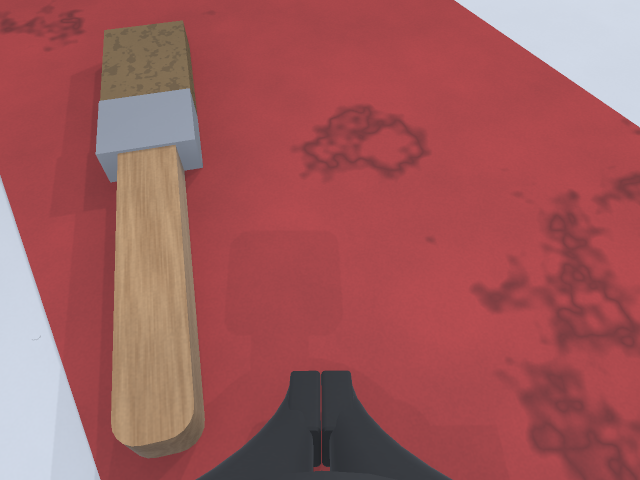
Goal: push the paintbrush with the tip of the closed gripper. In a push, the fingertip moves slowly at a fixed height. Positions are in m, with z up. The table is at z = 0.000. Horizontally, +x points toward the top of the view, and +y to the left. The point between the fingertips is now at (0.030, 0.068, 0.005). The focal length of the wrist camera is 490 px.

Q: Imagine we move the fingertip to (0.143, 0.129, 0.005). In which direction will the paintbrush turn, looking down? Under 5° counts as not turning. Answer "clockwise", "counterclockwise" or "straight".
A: counterclockwise

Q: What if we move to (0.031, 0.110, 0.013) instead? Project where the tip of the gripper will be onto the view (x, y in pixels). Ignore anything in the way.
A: (136, 373)
